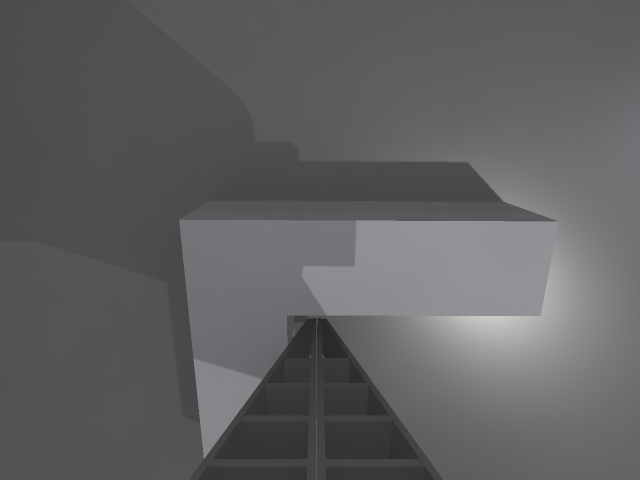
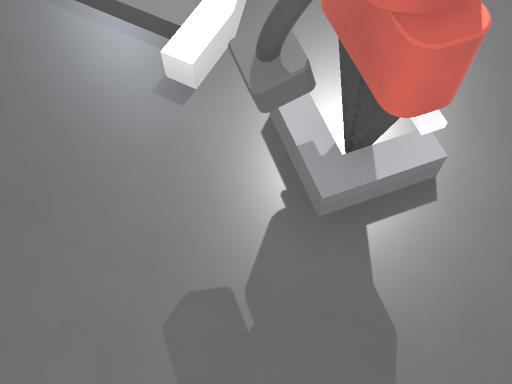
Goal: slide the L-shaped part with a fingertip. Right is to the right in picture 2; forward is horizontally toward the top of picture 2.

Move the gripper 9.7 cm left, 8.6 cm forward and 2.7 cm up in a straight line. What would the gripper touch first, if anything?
The L-shaped part
